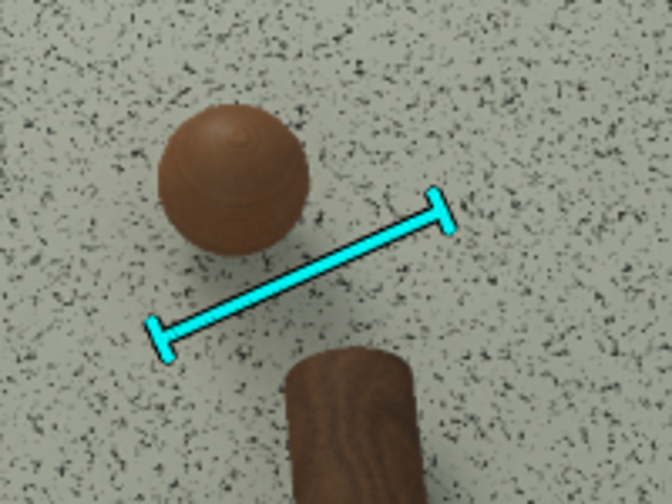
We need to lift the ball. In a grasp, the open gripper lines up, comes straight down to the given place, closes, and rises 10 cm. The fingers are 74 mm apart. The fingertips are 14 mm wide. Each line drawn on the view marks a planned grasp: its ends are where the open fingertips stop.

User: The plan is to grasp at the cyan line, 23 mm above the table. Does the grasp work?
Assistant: No
